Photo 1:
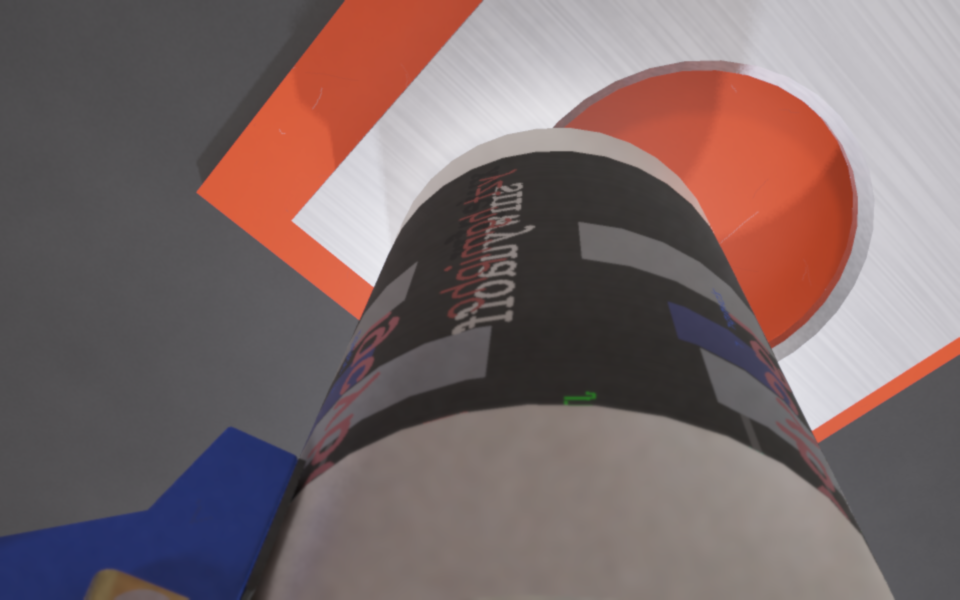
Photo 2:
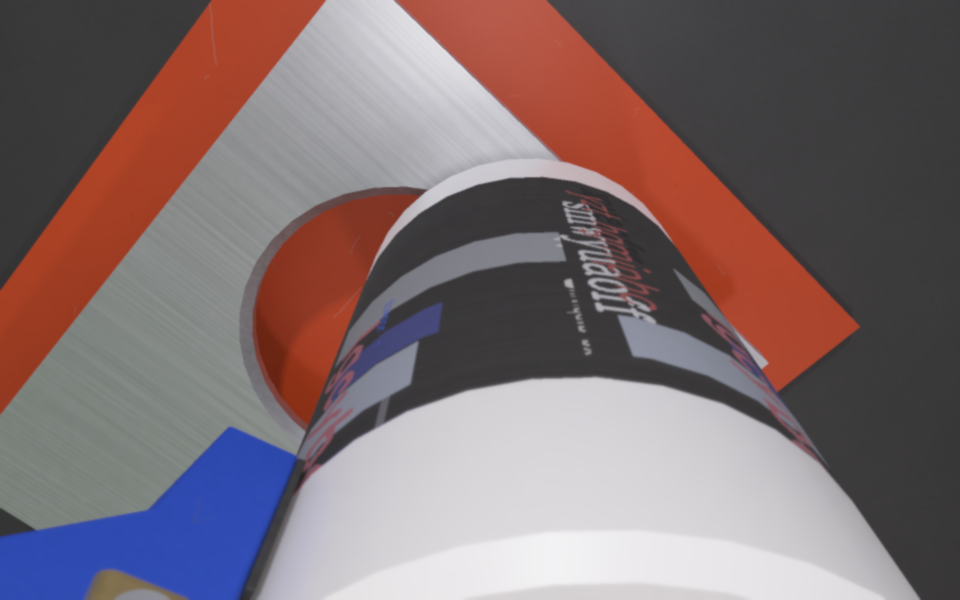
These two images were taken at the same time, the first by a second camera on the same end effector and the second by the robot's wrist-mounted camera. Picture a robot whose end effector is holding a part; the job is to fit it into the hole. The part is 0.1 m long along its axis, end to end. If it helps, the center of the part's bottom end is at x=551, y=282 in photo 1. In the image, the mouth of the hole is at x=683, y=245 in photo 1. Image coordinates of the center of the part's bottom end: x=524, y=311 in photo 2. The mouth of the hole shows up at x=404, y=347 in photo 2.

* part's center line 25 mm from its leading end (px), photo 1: x=552, y=353
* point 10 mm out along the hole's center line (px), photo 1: x=693, y=269
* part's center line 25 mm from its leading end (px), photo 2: x=531, y=374
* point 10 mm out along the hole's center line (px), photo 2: x=398, y=371
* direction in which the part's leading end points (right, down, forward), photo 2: [0.01, -0.40, 0.92]
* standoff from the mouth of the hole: 0 mm
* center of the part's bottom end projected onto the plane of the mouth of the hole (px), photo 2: x=524, y=310
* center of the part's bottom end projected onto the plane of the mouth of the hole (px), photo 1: x=551, y=281

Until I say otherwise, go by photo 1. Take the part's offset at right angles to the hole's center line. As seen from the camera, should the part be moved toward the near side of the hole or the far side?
near

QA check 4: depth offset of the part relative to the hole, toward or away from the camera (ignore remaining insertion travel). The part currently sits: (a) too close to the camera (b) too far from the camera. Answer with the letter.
b

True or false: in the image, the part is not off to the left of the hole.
False

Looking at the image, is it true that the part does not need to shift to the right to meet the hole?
No

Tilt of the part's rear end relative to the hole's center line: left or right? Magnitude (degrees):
0°

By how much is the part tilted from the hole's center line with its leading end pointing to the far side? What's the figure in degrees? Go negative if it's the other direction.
0

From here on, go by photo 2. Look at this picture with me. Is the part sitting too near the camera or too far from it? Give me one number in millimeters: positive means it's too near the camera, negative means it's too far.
+10 mm

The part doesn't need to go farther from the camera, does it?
Yes, it does.
